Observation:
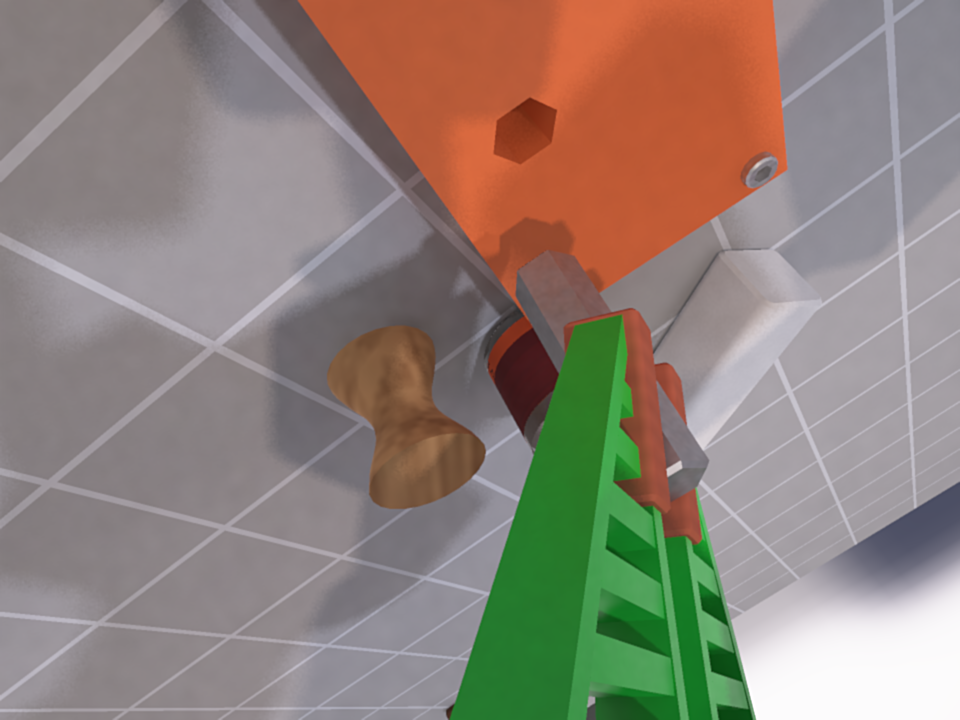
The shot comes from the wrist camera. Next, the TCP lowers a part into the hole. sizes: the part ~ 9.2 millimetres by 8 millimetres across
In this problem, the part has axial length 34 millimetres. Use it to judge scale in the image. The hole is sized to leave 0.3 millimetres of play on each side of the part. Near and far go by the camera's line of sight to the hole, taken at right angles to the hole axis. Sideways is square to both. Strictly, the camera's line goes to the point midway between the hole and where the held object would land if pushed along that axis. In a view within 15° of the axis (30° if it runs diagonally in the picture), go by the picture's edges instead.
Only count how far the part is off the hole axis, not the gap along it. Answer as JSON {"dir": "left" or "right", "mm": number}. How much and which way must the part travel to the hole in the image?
{"dir": "right", "mm": 9}

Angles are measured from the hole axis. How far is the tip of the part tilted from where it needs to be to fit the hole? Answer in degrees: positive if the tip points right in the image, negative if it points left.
+2°

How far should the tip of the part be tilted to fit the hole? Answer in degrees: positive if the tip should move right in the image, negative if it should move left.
-2°

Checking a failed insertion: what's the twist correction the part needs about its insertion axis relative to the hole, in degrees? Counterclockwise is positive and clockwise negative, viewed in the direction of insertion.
-4°

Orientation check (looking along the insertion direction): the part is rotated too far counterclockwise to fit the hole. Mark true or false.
True

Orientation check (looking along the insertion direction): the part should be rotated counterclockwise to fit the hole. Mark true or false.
False

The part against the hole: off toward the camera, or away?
away
